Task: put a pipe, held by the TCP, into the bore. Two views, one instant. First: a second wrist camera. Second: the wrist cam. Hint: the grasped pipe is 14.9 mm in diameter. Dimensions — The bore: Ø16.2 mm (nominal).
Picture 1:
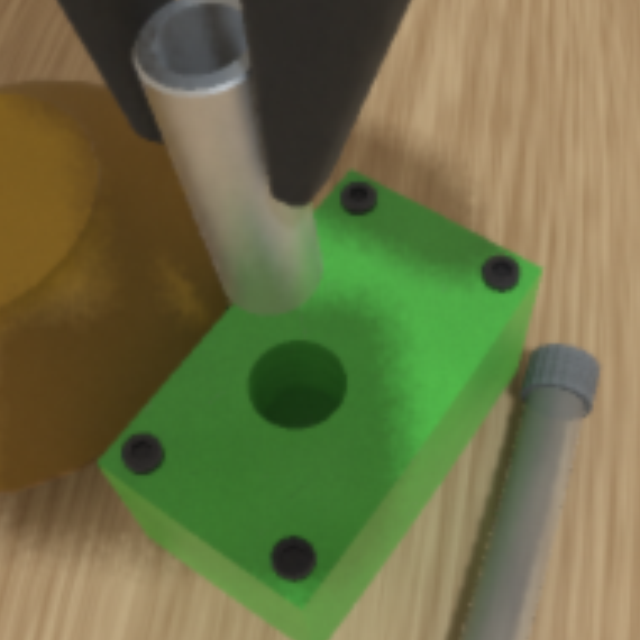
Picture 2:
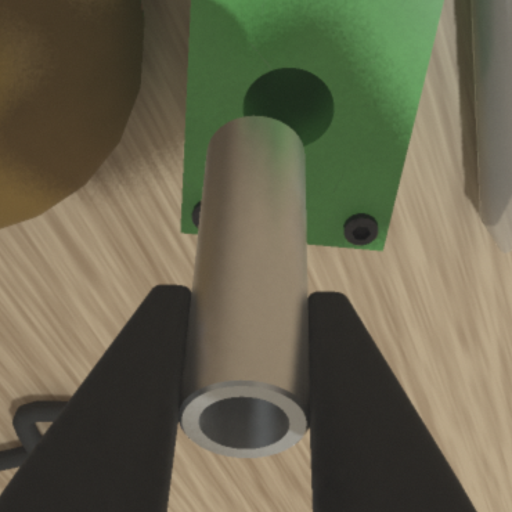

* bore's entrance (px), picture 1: (297, 383)
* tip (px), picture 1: (271, 269)
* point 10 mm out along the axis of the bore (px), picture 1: (292, 354)
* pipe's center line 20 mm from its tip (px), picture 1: (248, 192)
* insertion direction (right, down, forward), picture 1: [0.07, 0.55, 0.83]
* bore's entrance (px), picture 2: (288, 109)
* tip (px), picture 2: (255, 156)
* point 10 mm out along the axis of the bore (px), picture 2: (288, 139)
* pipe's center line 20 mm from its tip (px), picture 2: (251, 247)
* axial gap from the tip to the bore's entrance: 23.2 mm
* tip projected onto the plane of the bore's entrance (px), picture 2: (259, 83)
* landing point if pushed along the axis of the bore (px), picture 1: (285, 346)
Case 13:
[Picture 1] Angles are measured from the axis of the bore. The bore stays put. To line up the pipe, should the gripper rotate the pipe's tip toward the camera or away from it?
Rotate the tip 4° toward the camera.
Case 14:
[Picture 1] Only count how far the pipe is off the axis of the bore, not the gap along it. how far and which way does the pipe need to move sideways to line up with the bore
0.9 mm right
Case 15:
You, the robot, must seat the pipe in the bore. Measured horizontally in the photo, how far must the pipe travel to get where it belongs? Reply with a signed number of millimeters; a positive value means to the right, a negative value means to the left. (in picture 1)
+0.9 mm
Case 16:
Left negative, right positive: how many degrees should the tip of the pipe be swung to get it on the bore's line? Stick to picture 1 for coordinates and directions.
-3°
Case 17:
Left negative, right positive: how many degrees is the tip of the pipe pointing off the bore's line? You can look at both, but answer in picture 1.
3°
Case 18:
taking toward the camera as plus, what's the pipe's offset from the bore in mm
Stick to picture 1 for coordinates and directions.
-7.1 mm
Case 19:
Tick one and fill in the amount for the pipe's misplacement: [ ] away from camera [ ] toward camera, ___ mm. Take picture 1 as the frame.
Away from camera, 7.1 mm
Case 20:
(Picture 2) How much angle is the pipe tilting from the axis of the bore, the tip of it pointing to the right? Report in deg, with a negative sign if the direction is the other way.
0
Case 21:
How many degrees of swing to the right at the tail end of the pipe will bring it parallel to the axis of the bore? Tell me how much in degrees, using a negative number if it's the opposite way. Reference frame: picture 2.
0
